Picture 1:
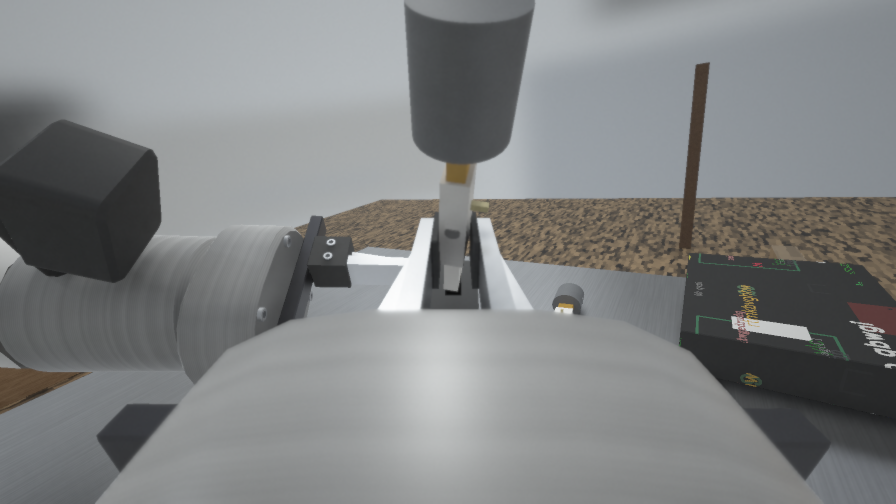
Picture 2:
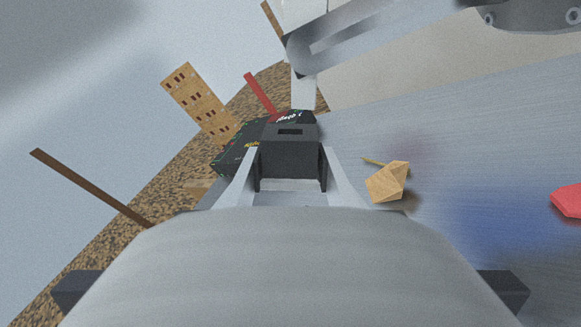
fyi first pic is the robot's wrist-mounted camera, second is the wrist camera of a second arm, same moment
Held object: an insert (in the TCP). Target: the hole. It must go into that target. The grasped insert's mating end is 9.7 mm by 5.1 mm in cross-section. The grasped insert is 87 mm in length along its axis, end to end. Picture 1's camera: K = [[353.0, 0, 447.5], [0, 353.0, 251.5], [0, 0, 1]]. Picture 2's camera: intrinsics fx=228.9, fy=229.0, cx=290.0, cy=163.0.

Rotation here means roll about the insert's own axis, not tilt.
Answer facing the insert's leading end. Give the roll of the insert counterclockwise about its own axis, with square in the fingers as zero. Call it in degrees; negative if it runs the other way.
10
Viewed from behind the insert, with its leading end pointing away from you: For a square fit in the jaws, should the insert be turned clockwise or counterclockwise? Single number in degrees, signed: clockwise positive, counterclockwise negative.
-10
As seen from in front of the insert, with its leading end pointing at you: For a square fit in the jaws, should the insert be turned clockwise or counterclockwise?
Clockwise
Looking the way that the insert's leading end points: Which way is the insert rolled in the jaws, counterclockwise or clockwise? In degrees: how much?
10 deg clockwise
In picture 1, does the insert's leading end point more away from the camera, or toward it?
Away
